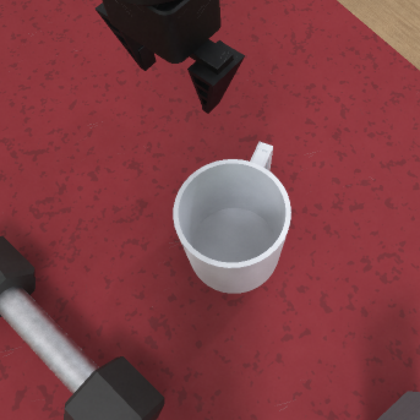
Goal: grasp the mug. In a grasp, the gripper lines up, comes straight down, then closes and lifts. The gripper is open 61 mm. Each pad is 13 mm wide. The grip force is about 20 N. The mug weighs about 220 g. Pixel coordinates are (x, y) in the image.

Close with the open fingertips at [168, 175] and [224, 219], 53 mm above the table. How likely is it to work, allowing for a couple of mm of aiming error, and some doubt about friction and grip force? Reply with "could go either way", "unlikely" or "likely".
likely
